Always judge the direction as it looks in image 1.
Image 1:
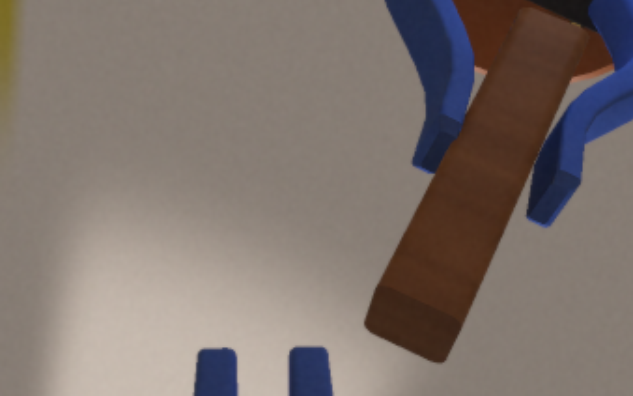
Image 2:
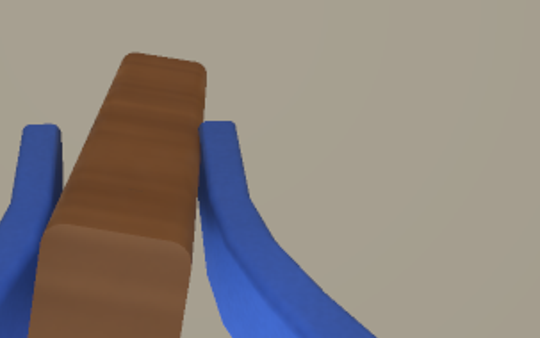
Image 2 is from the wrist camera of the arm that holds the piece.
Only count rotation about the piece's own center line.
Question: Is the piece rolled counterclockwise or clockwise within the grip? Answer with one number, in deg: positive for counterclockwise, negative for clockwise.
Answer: 9
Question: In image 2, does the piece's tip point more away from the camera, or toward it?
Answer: away
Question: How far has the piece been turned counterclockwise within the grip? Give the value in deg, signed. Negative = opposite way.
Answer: 9
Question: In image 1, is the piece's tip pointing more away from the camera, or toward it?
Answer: toward
